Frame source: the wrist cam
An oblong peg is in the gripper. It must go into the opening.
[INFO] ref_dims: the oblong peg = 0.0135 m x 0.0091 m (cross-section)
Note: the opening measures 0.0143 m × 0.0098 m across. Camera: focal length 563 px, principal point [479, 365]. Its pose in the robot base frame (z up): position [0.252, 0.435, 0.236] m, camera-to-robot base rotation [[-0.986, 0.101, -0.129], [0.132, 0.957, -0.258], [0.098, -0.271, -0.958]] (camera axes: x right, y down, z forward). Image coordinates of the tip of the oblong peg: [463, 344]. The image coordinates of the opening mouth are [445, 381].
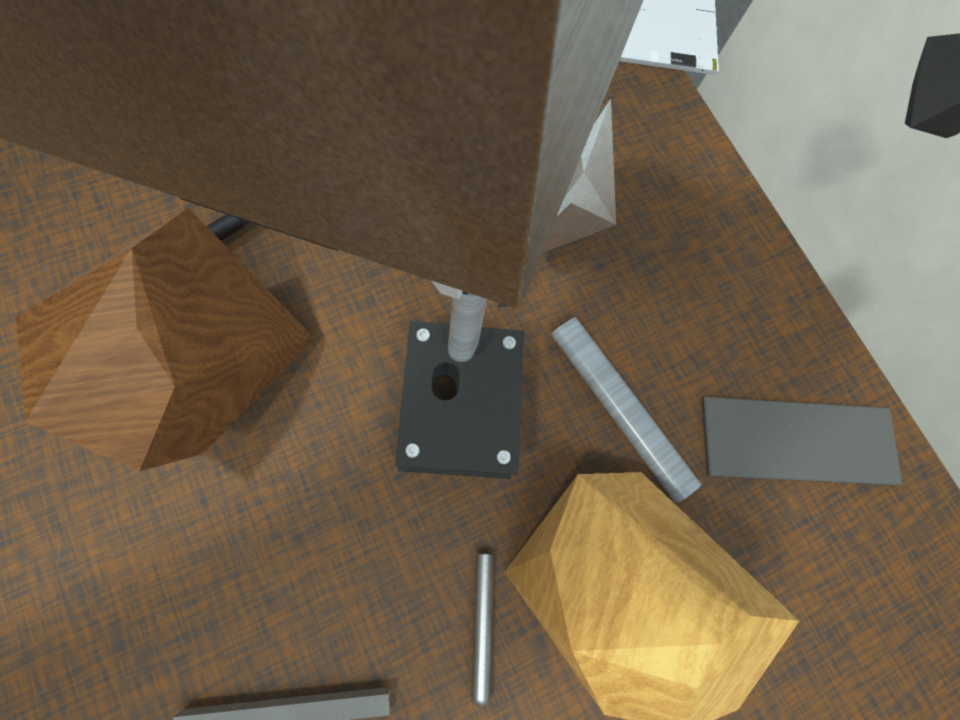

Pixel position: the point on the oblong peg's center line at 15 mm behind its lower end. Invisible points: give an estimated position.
[466, 321]

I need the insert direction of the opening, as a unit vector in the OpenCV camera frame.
[-0.10, 0.27, 0.96]

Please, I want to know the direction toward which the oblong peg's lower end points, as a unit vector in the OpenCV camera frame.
[-0.10, 0.46, 0.88]

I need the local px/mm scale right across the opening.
2.8

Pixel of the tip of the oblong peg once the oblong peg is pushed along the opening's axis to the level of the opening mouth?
[460, 355]

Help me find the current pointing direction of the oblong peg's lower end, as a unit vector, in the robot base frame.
[0.03, 0.20, -0.98]

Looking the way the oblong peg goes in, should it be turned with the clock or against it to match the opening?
Against it

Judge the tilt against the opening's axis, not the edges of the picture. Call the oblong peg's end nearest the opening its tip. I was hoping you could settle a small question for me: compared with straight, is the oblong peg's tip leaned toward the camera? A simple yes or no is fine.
Yes

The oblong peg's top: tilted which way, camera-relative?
Away from the camera.

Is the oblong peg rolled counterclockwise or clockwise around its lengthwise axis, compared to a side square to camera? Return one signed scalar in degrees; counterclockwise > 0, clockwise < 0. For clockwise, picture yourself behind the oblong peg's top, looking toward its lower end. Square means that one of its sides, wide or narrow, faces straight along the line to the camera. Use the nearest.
-14

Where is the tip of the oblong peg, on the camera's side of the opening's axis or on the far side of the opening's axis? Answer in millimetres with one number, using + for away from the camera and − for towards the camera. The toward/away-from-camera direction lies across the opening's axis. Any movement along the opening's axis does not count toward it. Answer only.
10.4

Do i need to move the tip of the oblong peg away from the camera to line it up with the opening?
no

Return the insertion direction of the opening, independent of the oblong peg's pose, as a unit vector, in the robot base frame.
[0.00, 0.00, -1.00]

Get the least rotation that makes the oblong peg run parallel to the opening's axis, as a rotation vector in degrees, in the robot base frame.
[-11, 2, 0]

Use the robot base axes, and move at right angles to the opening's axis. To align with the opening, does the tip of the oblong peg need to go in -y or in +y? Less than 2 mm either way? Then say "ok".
+y

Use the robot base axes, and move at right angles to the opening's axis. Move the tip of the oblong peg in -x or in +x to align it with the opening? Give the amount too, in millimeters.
6.7 mm +x
